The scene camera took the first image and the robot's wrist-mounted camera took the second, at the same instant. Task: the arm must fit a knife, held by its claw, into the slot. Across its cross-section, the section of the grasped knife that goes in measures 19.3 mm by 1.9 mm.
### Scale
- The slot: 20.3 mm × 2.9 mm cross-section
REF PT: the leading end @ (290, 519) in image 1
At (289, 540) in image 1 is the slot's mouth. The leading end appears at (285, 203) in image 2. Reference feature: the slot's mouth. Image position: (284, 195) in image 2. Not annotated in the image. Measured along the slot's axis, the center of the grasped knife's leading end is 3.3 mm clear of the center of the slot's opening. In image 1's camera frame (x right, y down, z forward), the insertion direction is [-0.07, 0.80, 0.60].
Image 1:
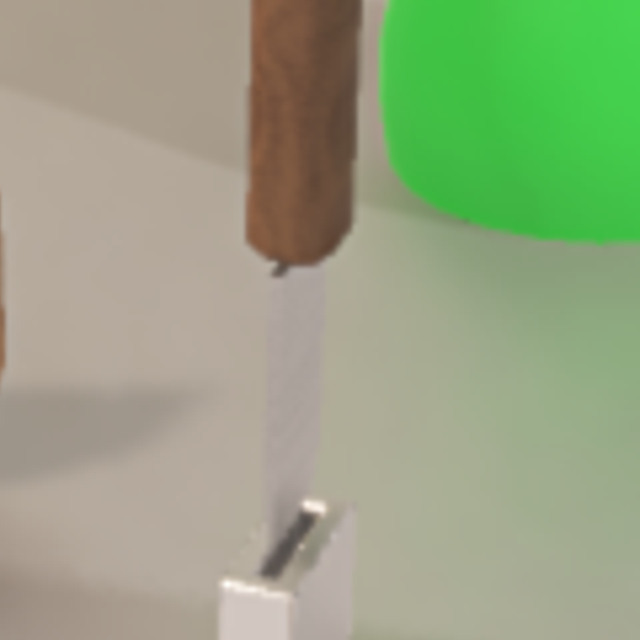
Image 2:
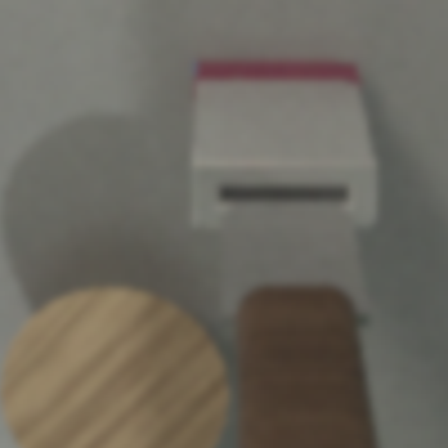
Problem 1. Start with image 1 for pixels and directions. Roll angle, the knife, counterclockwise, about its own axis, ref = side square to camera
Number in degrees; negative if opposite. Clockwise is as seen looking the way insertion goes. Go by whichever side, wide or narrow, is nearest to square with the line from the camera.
-18
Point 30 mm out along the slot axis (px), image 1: (295, 349)
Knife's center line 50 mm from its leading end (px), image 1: (300, 194)
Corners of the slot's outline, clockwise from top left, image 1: (302, 503), (322, 507), (275, 577), (255, 573)
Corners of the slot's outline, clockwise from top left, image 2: (218, 186), (350, 186), (350, 204), (218, 204)
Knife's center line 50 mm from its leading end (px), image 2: (298, 346)
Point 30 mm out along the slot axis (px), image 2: (291, 273)
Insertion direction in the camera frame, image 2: [-0.08, -0.26, 0.96]
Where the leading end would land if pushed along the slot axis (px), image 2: (284, 195)
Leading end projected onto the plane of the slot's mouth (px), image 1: (289, 540)
